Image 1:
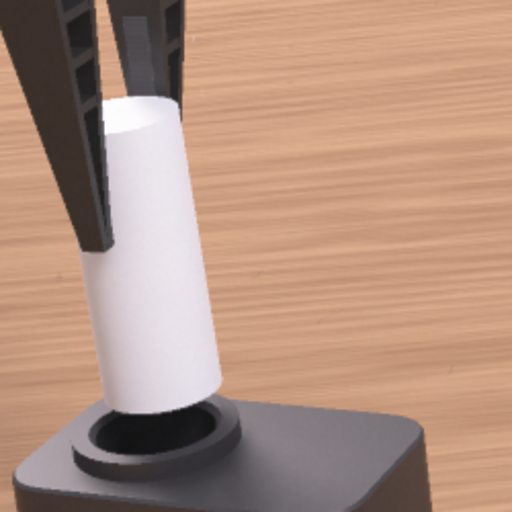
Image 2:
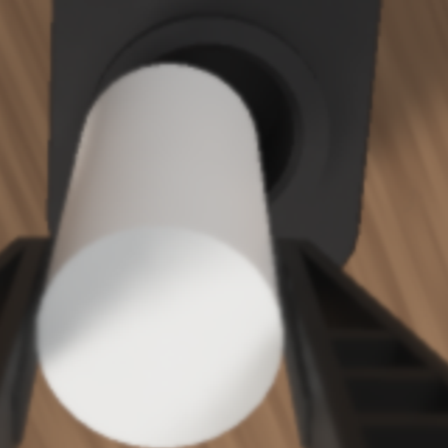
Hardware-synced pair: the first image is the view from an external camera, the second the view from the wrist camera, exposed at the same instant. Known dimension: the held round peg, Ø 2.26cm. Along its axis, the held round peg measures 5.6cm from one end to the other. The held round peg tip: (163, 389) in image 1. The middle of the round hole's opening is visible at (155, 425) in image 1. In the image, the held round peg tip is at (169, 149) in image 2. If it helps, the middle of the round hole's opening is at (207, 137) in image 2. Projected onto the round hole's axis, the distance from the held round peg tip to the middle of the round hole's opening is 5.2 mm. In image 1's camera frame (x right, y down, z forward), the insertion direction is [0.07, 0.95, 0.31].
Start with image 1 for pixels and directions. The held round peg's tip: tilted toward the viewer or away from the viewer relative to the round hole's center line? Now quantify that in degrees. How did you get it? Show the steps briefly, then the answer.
Tip at (163, 389)
50 mm back along its center line: (122, 143)
If it were straight, that would be at (129, 145)
The difference has a component of 3.3 px away from the viewer
At about 1.72 px/mm, that's 3.3 / 1.72 = 1.9 mm
Its back end leans asin(1.9 / 50) = 2° that way, so its tip points toward the viewer
Answer: Toward, 2°
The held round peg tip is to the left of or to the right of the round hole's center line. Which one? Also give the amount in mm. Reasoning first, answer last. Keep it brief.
Tip at (163, 389), round hole at (155, 425)
Gap along the axis ≈ 5.2 mm
Pushed straight in, it lands at (166, 413)
Its miss has a component of 12.8 px to the right
Scale that way ≈ 5.31 px/mm
Offset = 12.8 / 5.31 = 2.4 mm
Answer: Right, 2.4 mm
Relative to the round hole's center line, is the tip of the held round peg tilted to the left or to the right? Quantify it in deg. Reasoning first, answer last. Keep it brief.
Tip at (163, 389)
50 mm back along its center line: (122, 143)
If it were straight, that would be at (129, 145)
The difference has a component of 7.3 px to the left
At about 5.45 px/mm, that's 7.3 / 5.45 = 1.3 mm
Its back end leans asin(1.3 / 50) = 1° that way, so its tip points to the right
Answer: Right, 1°
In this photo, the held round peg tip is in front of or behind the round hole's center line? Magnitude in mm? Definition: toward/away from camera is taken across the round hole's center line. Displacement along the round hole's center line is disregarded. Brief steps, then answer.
Image 1: tip at (163, 389), round hole at (155, 425)
Image 2: tip at (169, 149), round hole at (207, 137)
Let g be the gap along the axis, d the offset away from image 1's camera, and s the offset to the right in image 1
s ≈ 2.4 mm
In image 1 it looks 6.6 mm out along the axis: 0.91 g + 0.42 d = 6.6
In image 2 it looks -5.1 mm across the axis (right is positive): -0.92 d - 0.39 s = -5.1
Solving: g = 5.2 mm, d = 4.5 mm
Answer: Behind, 4.5 mm
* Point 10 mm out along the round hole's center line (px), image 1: (148, 377)
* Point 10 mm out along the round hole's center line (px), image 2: (210, 158)
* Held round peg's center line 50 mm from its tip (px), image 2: (160, 314)
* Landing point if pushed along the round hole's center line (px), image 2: (168, 138)
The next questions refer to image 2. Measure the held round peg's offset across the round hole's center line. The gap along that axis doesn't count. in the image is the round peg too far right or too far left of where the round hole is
too far left
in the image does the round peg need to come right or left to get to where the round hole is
right
